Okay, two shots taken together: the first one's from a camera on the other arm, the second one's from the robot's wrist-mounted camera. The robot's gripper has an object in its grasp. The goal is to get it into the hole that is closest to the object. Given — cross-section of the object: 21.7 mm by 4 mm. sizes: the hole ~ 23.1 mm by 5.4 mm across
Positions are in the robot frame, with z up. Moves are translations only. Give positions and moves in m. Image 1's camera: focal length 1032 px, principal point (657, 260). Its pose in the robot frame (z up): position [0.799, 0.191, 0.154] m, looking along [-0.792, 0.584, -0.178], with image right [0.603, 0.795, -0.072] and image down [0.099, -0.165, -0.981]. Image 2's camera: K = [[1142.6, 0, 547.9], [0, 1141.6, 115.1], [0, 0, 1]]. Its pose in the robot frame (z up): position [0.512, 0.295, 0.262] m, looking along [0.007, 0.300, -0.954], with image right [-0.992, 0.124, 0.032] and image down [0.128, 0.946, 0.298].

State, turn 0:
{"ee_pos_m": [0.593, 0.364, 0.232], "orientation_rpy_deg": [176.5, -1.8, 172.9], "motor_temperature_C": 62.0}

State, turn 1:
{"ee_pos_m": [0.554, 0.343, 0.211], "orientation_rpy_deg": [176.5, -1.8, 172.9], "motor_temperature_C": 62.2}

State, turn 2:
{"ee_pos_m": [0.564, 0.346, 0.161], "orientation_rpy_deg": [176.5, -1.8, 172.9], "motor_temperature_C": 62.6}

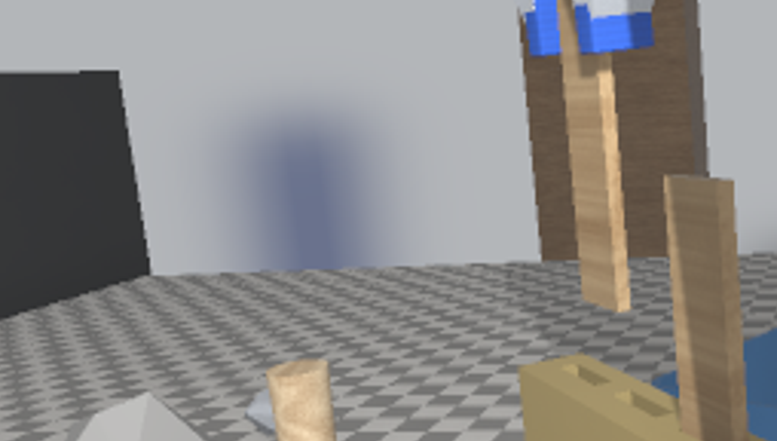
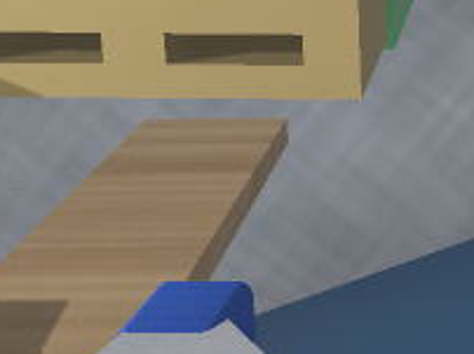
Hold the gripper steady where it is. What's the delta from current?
[0.000, 0.000, 0.000]

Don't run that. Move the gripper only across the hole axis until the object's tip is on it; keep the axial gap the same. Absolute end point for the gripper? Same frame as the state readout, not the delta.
[0.564, 0.337, 0.161]
